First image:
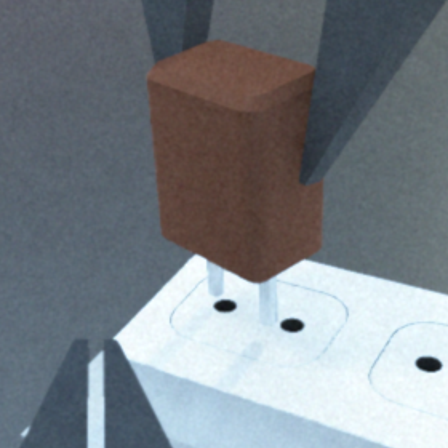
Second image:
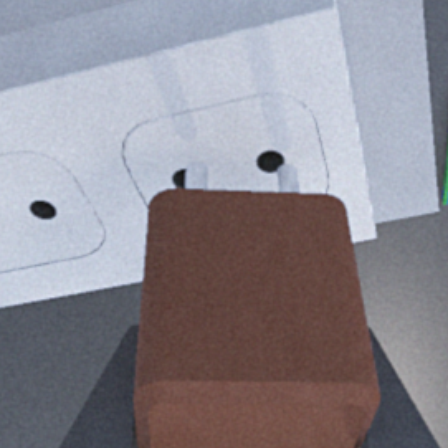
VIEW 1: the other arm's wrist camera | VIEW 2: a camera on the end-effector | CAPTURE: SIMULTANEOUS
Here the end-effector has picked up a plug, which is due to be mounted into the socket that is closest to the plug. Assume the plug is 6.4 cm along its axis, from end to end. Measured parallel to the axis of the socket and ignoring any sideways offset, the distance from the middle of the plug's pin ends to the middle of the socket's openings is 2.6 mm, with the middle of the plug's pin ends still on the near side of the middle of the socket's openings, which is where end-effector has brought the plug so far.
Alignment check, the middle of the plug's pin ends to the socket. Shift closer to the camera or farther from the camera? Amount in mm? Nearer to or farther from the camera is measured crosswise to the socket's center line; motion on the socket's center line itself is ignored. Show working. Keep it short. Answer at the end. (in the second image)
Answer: The second image: leading end at [242, 169], socket at [227, 170]
The first image: leading end at [241, 307], socket at [258, 315]
Let g be the gap along the axis, d the offset away from the second image's camera, and s the offset to the right in the second image
s ≈ 3.1 mm
In the second image it looks -0.5 mm out along the axis: 0.64 g + 0.77 d - 0.01 s = -0.5
In the first image it looks -4.1 mm across the axis (right is positive): 0.67 d - 0.74 s = -4.1
Solving: g = 2.5 mm, d = -2.7 mm
Final answer: 2.7 mm farther

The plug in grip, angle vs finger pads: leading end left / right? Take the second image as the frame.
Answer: Left

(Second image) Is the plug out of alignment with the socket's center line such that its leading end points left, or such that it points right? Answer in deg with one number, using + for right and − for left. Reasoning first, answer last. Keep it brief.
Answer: Leading end at [242, 169]
50 mm back along its center line: [251, 364]
If it were straight, that would be at [240, 364]
The difference has a component of 11.2 px right
At about 5.99 px/mm, that's 11.2 / 5.99 = 1.9 mm
Its tail end leans asin(1.9 / 50) = 2° that way, so its leading end points left
Final answer: -2

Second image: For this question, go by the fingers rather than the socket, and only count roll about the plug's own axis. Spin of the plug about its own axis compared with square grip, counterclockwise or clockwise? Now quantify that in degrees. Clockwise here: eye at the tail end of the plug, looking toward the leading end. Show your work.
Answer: Across its leading end, its midline runs from [187, 166] to [296, 171]
Square in the fingers, that would run from [187, 170] to [297, 167]
So it's rolled about 4° clockwise
Final answer: 4 degrees clockwise

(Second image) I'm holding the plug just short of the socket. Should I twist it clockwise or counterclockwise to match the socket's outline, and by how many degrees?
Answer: Counterclockwise, 19 degrees.

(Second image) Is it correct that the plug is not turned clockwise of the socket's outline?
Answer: No

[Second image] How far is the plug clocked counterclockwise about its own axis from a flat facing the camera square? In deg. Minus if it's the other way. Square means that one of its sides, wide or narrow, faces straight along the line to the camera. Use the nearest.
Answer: -6

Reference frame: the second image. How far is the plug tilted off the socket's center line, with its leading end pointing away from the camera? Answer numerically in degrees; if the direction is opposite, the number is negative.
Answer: 0

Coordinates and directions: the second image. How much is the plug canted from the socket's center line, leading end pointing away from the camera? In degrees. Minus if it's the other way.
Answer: 0

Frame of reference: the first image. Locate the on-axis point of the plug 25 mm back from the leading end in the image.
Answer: [238, 222]

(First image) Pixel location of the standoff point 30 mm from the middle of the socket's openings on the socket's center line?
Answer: [259, 214]

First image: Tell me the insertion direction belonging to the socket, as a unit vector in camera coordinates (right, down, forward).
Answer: [0.10, 0.79, 0.61]

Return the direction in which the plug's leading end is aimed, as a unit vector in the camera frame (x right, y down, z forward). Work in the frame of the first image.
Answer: [0.12, 0.80, 0.58]

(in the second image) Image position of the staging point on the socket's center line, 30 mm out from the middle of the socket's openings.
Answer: [224, 274]

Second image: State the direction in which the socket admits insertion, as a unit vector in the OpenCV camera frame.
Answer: [0.00, -0.79, 0.62]

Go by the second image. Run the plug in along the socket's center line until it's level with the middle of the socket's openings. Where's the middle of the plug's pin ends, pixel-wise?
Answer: [242, 161]

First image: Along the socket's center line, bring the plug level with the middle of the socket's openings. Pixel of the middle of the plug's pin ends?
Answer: [241, 315]

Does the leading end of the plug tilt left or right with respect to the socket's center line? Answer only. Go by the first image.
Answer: Right

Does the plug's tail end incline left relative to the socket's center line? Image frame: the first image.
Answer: Yes
